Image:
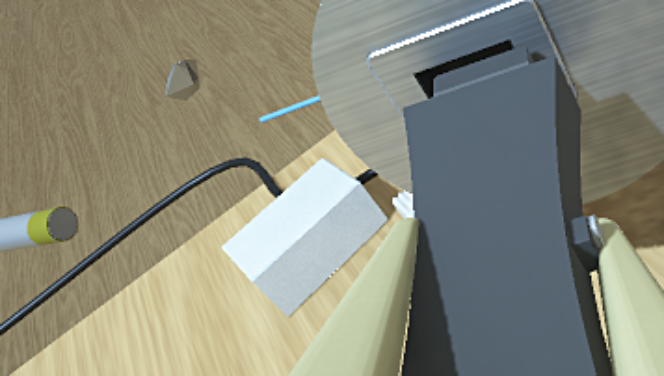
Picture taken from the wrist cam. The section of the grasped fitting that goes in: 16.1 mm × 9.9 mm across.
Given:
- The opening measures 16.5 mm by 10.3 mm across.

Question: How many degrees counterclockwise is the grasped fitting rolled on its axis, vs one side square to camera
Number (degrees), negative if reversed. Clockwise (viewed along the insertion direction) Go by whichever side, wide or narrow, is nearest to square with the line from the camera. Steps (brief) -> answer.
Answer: Across its tip, its midline runs from x=448, y=95 to x=534, y=65
Square to the camera, that would run from x=444, y=83 to x=537, y=78
So it's rolled about 21° counterclockwise
So: 21
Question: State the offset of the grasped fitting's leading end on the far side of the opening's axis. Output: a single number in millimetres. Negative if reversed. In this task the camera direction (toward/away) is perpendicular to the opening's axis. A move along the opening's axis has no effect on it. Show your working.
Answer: Tip at x=491, y=80, opening at x=474, y=82
Gap along the axis ≈ 1.1 mm
Pushed straight in, it lands at x=491, y=76
Its miss has a component of 5.8 px towards the camera
Scale that way ≈ 4.85 px/mm
Offset = 5.8 / 4.85 = 1.2 mm
So: -1.2
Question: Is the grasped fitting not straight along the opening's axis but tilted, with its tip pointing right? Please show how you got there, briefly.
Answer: Tip at x=491, y=80
50 mm back along its center line: x=508, y=369
If it were straight, that would be at x=488, y=347
The difference has a component of 20.9 px right
At about 8.79 px/mm, that's 20.9 / 8.79 = 2.4 mm
Its rear end leans asin(2.4 / 50) = 3° that way, so its tip points left
So: No
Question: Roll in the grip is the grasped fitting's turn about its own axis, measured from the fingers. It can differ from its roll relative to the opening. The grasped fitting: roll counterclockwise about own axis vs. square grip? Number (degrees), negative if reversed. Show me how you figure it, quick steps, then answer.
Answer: Across its tip, its midline runs from x=448, y=95 to x=534, y=65
Square in the fingers, that would run from x=444, y=82 to x=537, y=79
So it's rolled about 22° counterclockwise
So: 22
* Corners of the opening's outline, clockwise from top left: x=416, y=75, x=508, y=42, x=532, y=89, x=443, y=119
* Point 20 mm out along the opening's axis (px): x=471, y=164
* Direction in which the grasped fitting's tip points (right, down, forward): [-0.05, -0.69, 0.73]
